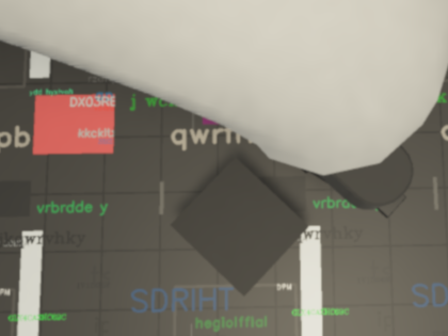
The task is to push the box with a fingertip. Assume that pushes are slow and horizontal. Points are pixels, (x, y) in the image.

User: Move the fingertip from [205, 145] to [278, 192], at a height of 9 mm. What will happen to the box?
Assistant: It slides, and turns clockwise by about 45° (seen from above).

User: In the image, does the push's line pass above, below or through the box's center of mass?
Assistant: Above it

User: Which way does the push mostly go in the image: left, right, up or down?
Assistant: right
